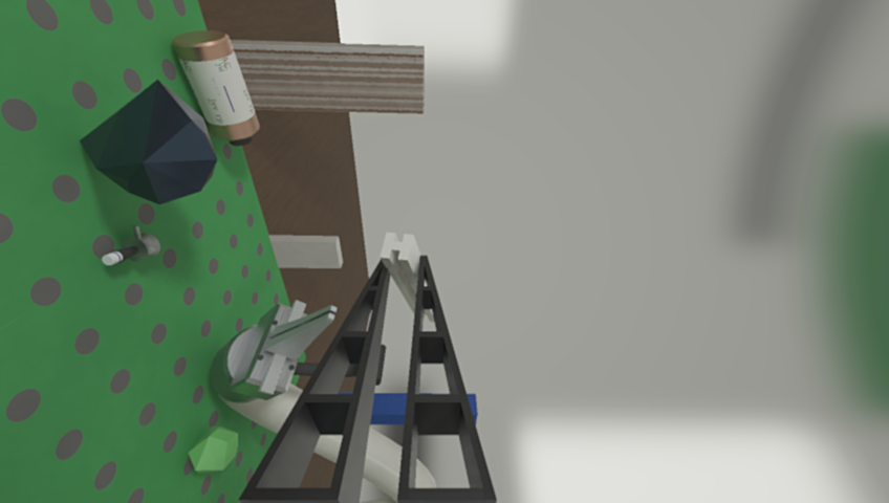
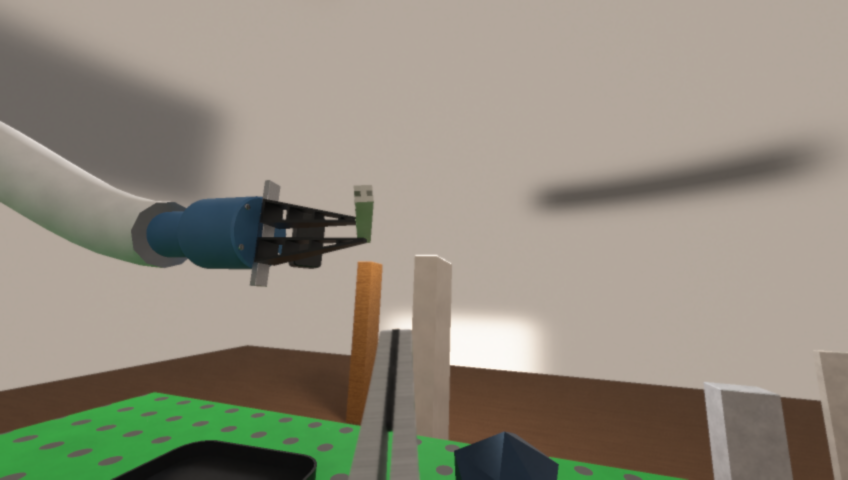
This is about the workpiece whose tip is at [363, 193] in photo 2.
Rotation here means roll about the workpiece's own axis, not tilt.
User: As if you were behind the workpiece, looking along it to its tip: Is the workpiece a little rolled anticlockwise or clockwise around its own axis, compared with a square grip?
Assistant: clockwise
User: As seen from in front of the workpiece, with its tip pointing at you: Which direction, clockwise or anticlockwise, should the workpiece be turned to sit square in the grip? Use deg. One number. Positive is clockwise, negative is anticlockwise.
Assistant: 9
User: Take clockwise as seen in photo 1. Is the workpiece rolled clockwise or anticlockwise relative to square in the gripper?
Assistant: clockwise
